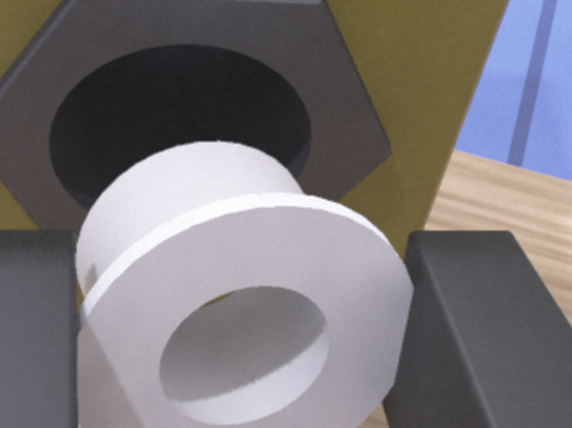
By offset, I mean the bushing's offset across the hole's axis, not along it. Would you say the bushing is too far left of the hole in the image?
No

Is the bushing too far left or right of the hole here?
right

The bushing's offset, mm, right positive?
0.9 mm

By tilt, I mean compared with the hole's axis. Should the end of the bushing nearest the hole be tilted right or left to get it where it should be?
right

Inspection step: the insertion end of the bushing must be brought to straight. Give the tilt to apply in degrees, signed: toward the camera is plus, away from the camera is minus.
12°
